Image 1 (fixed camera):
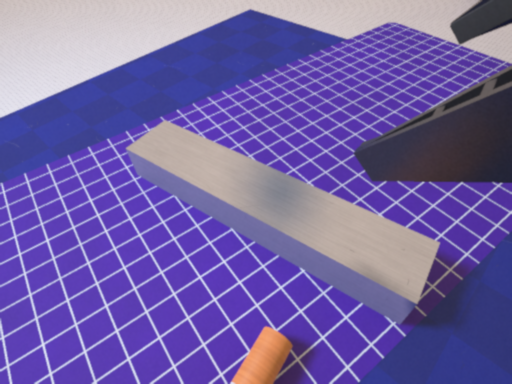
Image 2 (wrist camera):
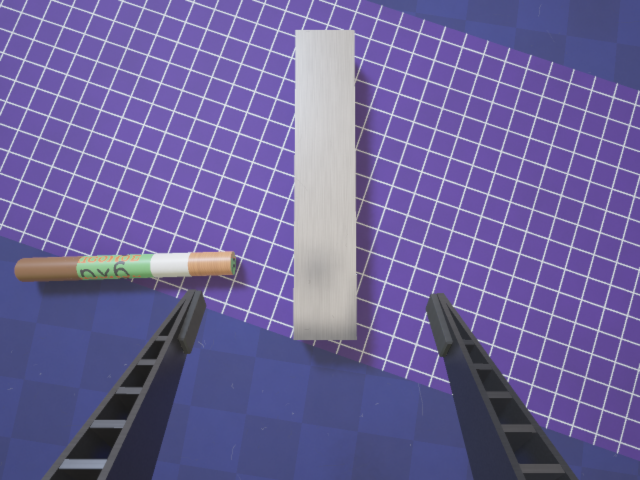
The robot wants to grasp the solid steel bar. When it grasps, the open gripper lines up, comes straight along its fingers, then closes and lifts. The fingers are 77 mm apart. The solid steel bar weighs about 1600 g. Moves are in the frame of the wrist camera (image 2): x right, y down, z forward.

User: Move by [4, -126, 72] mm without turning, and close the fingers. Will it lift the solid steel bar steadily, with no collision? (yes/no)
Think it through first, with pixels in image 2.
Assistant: Open fingertips: [255, 50] and [392, 53]
Their height above the table: 58 mm
Way in: clear.
Between the pads: nothing. They close 40 mm to the side of it.
Answer: no

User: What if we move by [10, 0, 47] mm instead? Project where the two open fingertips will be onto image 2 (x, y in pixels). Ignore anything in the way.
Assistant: [259, 280] and [417, 283]
